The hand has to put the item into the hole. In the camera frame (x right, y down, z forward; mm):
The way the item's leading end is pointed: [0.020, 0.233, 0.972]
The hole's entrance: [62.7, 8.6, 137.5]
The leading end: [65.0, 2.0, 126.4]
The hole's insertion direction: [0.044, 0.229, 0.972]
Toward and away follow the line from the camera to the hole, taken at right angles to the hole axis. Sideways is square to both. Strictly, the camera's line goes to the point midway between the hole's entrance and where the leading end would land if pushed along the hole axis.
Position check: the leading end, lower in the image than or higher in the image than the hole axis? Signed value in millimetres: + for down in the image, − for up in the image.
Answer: -2
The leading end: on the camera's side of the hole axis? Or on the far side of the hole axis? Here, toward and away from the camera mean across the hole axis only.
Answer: Far side
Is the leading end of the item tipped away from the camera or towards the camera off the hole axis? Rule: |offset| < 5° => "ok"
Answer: ok
